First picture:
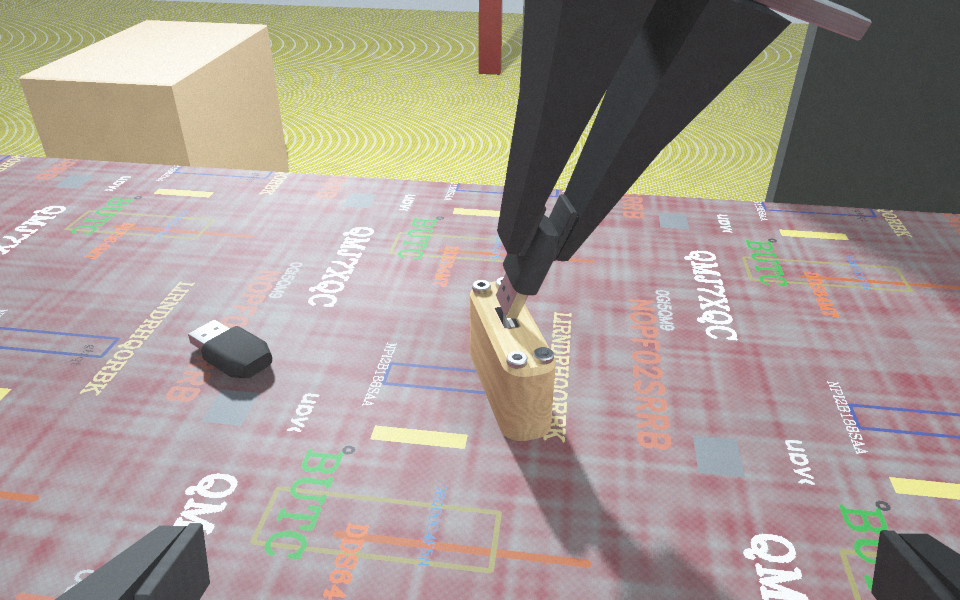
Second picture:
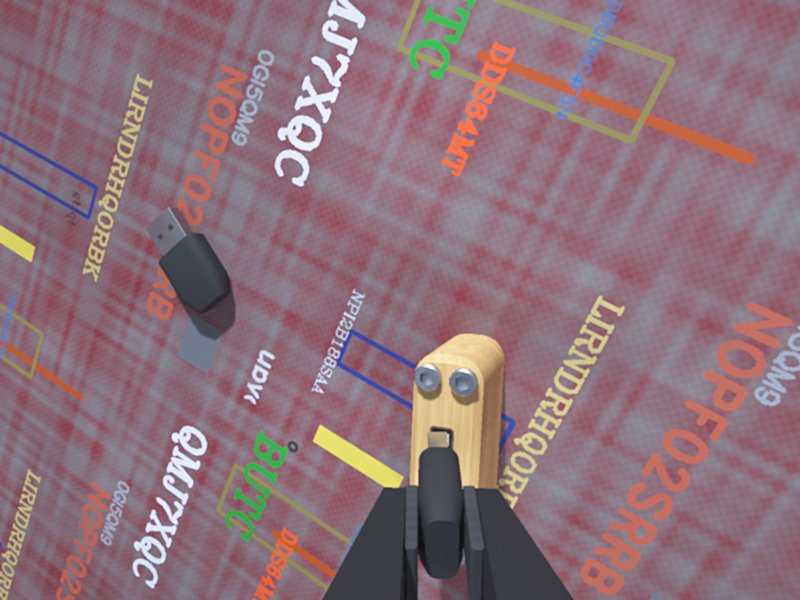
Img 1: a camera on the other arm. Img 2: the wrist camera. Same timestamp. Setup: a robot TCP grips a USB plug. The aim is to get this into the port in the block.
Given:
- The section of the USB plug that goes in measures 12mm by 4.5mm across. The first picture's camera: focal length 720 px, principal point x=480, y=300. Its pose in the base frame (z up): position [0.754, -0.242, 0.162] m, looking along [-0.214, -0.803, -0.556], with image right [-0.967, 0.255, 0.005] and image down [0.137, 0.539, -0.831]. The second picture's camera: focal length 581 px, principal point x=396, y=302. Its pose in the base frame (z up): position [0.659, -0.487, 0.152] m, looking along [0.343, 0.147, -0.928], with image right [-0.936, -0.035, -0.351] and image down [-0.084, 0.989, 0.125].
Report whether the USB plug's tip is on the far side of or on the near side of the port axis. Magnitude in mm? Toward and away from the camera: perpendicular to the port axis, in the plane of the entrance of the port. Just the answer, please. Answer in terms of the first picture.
1.1 mm to the far side
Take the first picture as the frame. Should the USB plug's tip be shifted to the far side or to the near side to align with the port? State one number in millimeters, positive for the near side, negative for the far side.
1.1
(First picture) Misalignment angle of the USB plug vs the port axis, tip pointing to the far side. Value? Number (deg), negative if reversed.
1
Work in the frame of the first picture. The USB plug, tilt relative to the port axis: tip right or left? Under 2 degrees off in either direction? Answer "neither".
Left
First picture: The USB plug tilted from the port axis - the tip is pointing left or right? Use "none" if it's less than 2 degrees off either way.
Left
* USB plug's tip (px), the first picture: x=506, y=307
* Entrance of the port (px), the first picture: x=506, y=317
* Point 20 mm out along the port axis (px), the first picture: x=508, y=266
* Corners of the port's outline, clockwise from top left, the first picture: x=494, y=307, x=508, y=305, x=519, y=326, x=504, y=328
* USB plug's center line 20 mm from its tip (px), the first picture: x=528, y=259
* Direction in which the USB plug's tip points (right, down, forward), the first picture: [-0.34, 0.77, 0.55]
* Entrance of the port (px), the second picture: x=440, y=453
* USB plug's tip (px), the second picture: x=437, y=454
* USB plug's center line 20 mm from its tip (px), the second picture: x=439, y=504
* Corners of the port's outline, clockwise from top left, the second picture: x=431, y=427, x=452, y=430, x=449, y=480, x=429, y=476
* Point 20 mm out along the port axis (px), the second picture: x=413, y=489
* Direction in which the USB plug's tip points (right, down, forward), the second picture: [0.04, -0.26, 0.97]
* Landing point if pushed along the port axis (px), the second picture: x=441, y=449
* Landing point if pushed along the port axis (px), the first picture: x=505, y=315
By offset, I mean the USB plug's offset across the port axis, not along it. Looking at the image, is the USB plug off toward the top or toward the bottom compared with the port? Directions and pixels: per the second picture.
It's off toward the top of the image.
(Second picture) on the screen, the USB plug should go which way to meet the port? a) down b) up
a
